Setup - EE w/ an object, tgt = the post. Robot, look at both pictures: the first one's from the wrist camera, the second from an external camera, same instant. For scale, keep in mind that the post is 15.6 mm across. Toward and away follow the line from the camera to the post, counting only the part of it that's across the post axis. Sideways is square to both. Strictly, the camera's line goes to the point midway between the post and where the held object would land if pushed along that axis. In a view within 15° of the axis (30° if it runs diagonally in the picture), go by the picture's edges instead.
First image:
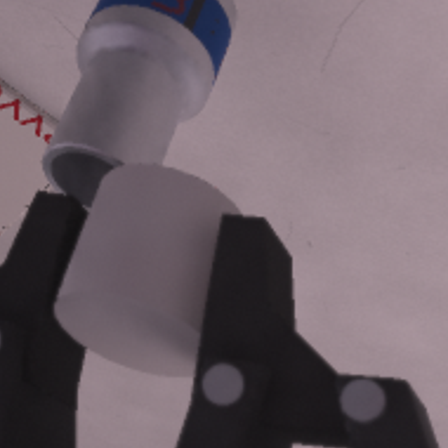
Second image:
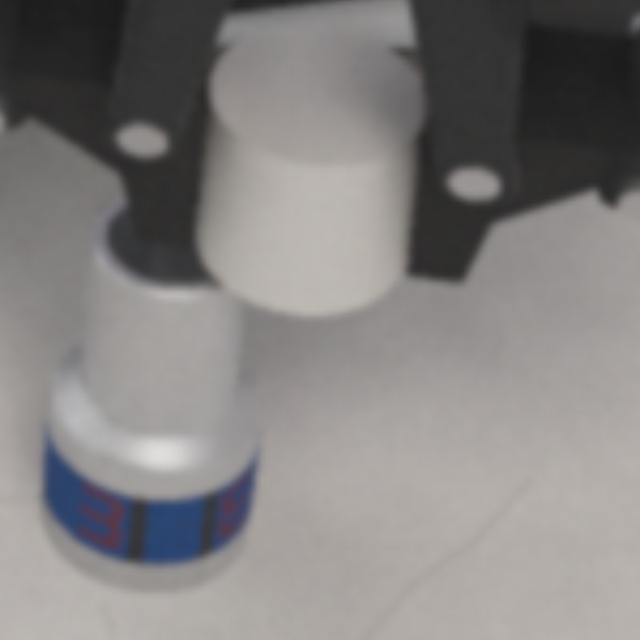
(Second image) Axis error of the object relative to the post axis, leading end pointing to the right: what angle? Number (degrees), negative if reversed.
+0.1

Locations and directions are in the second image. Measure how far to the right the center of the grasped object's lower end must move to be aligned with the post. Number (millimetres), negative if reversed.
-12.4

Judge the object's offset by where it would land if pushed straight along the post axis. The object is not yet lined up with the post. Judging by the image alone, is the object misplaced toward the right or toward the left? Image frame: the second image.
Toward the right

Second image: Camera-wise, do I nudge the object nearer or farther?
farther
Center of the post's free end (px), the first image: [93, 184]
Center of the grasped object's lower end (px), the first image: [173, 211]
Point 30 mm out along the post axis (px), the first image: [19, 374]
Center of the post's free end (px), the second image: [171, 240]
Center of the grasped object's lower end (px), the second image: [300, 244]
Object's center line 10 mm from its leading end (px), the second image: [309, 166]
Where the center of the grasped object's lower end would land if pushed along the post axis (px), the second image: [298, 263]
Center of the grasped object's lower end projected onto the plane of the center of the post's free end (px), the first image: [178, 196]
